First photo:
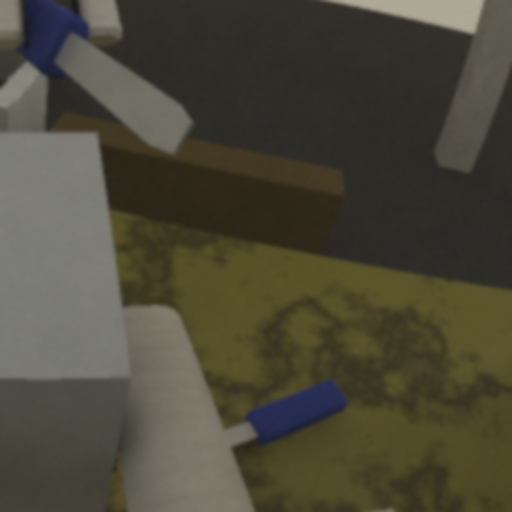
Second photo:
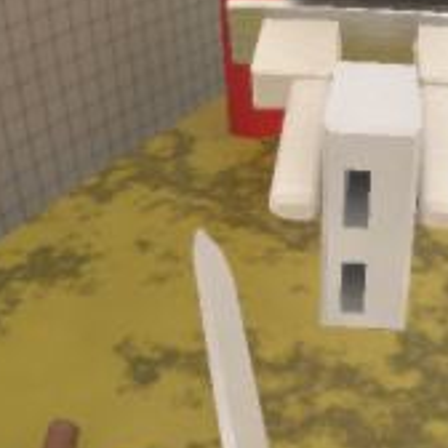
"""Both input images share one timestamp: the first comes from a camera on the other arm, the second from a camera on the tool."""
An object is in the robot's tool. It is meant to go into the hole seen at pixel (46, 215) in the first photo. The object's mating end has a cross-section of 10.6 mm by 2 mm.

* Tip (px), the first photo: (183, 139)
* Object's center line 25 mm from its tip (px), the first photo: (131, 98)
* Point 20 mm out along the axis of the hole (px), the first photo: (45, 150)
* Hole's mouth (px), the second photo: (356, 199)
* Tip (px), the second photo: (209, 240)
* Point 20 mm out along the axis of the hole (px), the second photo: (351, 246)
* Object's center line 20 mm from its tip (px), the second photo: (221, 309)
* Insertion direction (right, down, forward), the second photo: [0.12, -0.62, 0.78]
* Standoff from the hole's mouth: 22.3 mm
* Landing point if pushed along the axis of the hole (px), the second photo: (230, 189)
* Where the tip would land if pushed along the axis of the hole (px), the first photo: (208, 207)
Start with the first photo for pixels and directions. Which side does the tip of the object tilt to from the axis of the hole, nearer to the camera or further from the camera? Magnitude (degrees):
3° nearer
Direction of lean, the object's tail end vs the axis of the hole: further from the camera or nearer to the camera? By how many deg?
3° further
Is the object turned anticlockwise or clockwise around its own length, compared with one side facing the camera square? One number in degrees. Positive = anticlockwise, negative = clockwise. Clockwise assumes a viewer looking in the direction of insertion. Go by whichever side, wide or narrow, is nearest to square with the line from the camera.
-10
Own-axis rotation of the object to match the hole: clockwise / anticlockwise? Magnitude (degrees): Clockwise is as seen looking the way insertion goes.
31° clockwise
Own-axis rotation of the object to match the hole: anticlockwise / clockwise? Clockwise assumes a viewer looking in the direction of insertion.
Clockwise
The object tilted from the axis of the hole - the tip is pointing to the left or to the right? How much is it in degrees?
19° right
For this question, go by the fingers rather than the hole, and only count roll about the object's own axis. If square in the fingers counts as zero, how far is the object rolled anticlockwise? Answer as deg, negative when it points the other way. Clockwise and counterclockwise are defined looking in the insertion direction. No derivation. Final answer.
+31
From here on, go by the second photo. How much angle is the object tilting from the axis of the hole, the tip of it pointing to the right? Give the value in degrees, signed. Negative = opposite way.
-19
